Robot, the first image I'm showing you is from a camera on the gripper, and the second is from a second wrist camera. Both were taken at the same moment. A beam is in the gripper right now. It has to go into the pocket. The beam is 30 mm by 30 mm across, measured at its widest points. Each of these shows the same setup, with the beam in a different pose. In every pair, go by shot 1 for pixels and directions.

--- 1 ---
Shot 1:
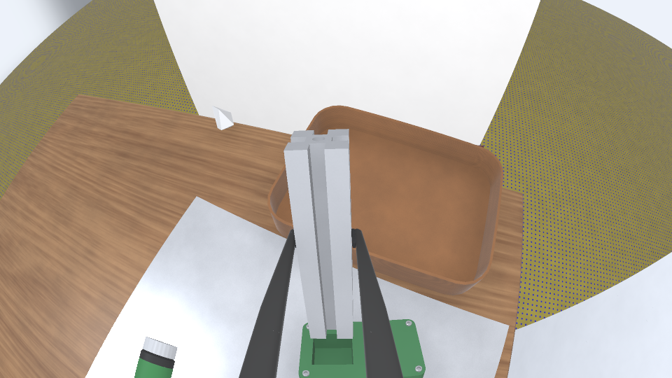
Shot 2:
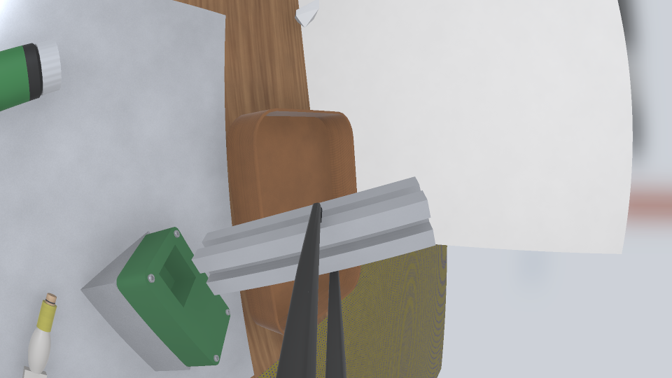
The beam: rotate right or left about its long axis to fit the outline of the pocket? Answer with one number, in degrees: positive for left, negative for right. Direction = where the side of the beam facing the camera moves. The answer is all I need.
-3

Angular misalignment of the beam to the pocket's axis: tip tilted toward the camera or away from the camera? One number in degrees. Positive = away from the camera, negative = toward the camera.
2

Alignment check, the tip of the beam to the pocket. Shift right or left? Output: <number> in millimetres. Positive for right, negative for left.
-0.8
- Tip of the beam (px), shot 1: [332, 322]
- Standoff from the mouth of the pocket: 23.4 mm

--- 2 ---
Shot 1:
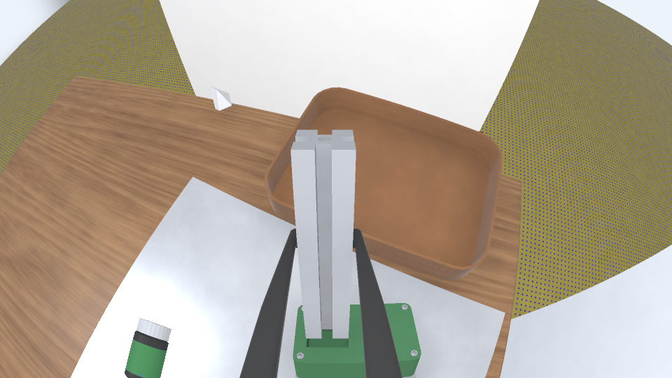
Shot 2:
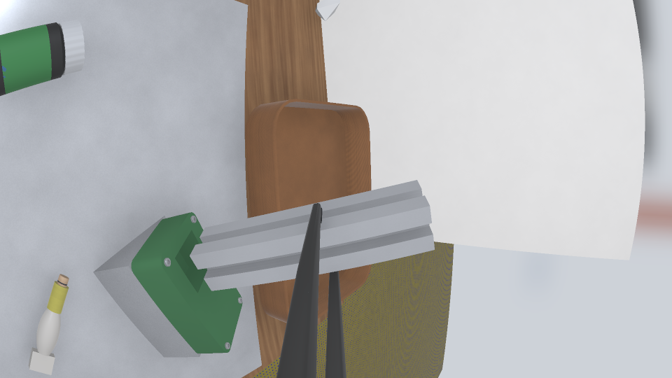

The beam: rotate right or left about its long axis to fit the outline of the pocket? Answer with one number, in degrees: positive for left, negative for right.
0

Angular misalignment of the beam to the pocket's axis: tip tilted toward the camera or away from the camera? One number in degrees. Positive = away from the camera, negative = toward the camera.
0

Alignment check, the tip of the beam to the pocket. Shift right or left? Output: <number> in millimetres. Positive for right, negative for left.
0.0
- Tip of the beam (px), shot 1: [327, 322]
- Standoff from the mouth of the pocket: 11.1 mm

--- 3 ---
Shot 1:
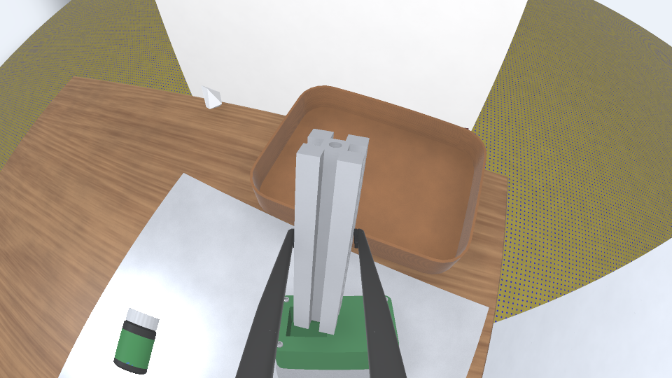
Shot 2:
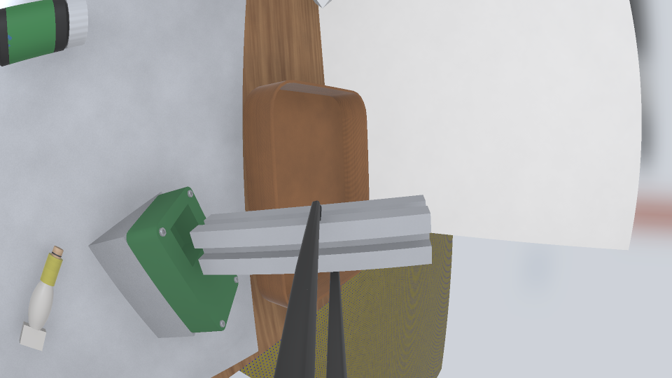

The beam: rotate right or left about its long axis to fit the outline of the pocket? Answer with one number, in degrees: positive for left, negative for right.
-12

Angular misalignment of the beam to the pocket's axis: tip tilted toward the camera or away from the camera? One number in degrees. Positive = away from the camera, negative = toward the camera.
6

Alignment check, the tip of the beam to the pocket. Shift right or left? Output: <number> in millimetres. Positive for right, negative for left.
-8.9
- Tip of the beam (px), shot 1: [318, 314]
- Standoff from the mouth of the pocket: 9.5 mm
